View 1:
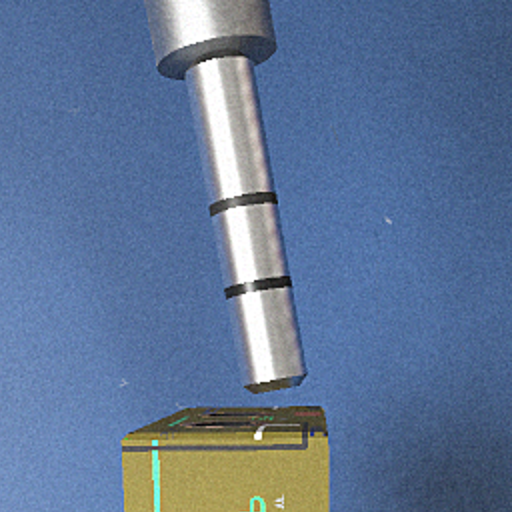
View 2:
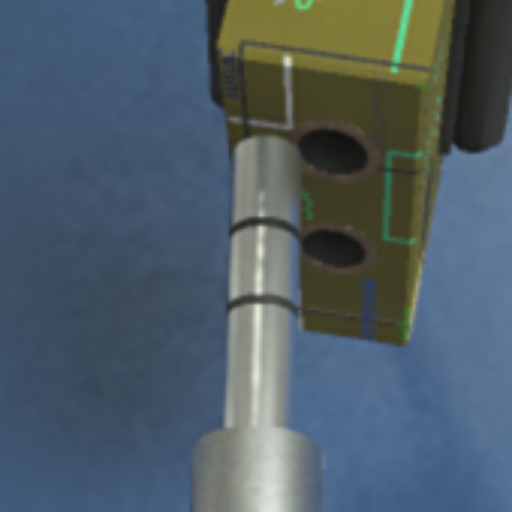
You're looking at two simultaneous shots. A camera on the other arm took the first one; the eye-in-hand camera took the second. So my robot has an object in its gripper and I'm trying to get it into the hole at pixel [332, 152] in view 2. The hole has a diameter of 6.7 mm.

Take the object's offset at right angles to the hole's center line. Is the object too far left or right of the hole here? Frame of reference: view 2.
left

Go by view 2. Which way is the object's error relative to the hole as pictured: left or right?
Left

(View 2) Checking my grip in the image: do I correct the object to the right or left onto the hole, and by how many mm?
Right, 6 mm

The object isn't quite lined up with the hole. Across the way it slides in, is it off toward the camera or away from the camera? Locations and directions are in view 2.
toward

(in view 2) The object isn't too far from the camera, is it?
No, it isn't.

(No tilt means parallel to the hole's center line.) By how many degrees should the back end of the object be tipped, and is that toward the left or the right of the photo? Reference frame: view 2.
9.9°, toward the left.
